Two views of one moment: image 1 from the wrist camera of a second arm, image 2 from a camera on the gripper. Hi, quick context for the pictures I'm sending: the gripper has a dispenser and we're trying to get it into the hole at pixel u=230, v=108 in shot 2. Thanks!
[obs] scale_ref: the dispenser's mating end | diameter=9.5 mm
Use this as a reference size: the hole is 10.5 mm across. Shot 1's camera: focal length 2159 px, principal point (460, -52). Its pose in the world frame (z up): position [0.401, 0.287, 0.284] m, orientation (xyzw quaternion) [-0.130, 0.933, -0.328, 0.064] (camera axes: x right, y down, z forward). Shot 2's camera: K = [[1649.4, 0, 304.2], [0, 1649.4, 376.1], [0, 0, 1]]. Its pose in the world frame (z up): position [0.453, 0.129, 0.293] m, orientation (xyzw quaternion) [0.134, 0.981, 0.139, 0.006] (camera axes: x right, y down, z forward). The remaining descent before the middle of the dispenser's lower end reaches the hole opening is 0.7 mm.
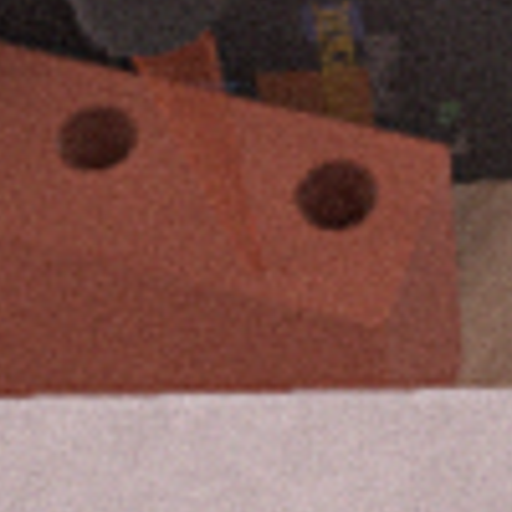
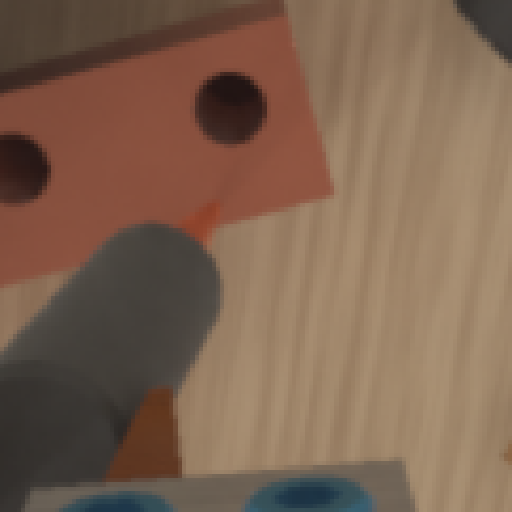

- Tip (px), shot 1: (256, 267)
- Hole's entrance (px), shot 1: (336, 195)
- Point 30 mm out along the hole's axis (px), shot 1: (316, 51)
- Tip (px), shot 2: (214, 206)
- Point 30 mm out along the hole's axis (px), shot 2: (226, 137)
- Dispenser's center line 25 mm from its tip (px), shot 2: (188, 243)
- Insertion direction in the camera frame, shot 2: [-0.03, -0.27, 0.96]
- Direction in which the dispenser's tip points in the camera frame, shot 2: [0.08, -0.29, 0.95]
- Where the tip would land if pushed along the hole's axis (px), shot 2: (214, 205)
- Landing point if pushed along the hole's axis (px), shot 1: (256, 270)
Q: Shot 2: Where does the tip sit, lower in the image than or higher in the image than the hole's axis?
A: Lower
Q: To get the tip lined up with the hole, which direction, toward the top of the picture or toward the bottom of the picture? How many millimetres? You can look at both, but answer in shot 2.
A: 13.9 mm up
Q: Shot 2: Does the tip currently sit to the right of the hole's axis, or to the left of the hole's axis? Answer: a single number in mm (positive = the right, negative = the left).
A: -2.4
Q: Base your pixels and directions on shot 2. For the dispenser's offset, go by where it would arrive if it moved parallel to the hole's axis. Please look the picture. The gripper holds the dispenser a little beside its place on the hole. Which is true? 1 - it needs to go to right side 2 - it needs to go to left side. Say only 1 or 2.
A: 1
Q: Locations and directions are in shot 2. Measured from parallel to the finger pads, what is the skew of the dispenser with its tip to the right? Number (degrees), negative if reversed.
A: 6
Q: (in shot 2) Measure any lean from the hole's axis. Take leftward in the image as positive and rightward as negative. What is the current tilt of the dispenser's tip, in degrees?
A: -6°
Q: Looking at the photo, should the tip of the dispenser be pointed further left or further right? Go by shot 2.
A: It should be pointed further left.
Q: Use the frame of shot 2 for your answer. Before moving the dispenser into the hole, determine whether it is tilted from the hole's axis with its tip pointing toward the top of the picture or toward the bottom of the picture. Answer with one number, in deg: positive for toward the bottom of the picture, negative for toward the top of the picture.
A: -1
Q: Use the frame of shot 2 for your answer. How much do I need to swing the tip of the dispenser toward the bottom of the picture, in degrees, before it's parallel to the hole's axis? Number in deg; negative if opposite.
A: 1
